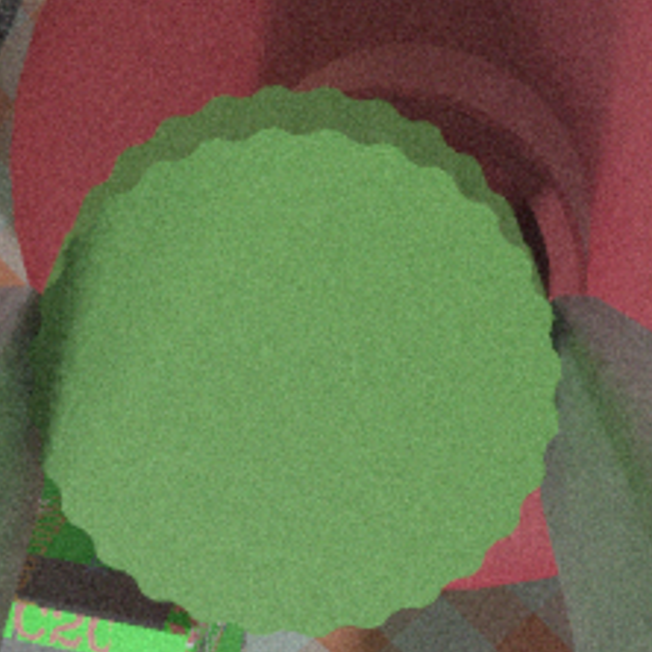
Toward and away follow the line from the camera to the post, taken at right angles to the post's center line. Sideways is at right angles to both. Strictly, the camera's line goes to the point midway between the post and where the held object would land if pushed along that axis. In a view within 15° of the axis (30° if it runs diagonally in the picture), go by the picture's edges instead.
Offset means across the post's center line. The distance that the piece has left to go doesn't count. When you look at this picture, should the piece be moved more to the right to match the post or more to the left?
right

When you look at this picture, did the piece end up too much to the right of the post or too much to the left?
left

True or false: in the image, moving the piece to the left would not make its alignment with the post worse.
False

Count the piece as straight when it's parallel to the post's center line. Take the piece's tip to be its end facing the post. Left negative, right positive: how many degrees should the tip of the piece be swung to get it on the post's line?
8°
